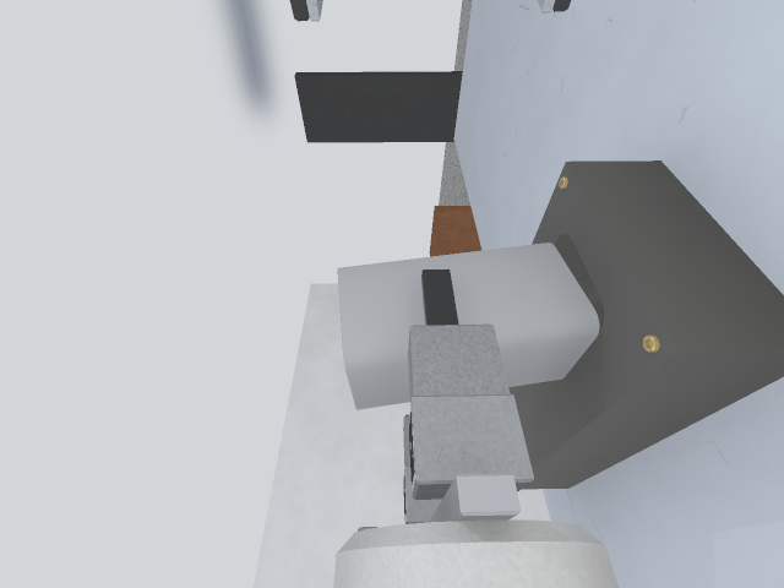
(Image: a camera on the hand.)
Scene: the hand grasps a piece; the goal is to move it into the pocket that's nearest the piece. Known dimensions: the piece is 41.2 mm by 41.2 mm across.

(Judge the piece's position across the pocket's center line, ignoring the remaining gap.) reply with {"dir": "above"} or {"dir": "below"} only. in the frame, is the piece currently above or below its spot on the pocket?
{"dir": "below"}
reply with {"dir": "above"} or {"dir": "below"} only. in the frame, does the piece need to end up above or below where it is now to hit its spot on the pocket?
{"dir": "above"}
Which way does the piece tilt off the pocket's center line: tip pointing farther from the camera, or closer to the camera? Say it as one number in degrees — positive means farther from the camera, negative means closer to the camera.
+4
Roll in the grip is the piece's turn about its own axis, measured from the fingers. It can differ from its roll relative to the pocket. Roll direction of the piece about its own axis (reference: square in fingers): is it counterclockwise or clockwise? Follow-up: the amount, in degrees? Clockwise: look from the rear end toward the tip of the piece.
0°
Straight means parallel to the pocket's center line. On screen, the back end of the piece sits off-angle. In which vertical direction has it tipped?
Down
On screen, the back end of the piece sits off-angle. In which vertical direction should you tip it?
Up
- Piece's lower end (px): [553, 311]
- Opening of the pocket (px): [561, 304]
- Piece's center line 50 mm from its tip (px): [425, 329]
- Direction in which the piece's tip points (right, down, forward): [0.99, -0.13, 0.07]
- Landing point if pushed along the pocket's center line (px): [562, 311]
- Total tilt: 8°
